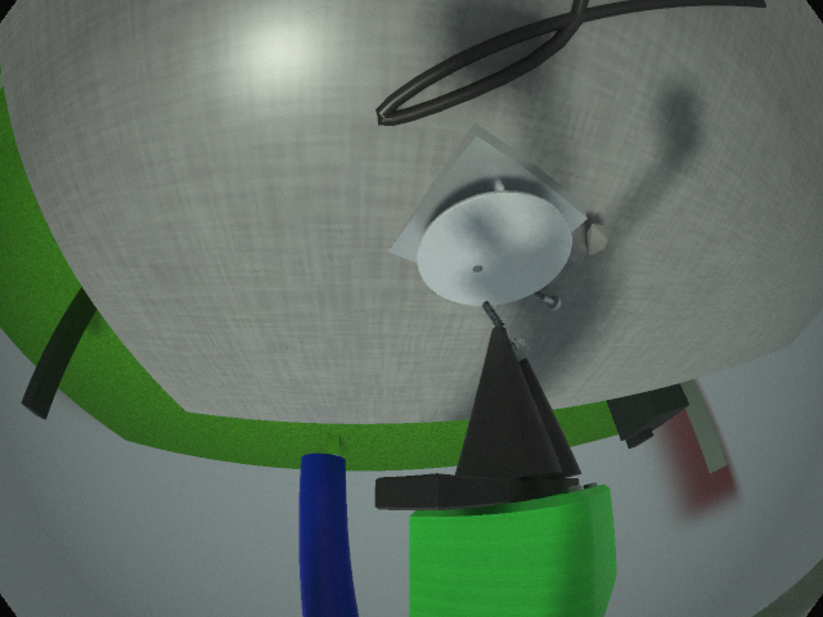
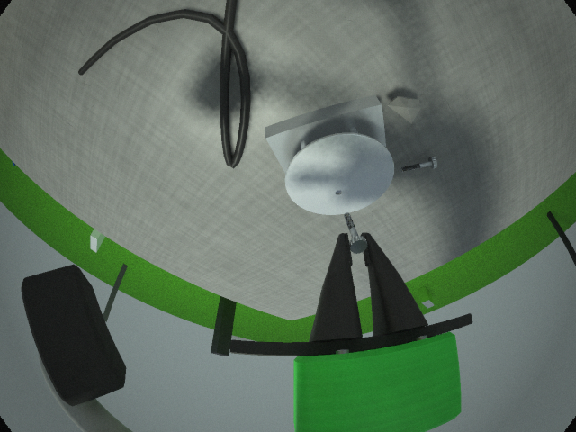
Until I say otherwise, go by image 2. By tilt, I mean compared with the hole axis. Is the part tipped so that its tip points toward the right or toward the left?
Its tip points toward the left.

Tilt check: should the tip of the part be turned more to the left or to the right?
right

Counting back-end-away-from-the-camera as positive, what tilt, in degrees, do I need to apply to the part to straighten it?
19 degrees

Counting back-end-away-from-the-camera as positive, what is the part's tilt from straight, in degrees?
-19 degrees

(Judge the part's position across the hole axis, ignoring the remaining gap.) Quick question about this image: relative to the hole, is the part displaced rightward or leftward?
It's displaced rightward.

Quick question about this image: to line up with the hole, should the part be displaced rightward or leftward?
It should be displaced leftward.

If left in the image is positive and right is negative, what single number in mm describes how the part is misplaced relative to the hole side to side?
-2.0 mm
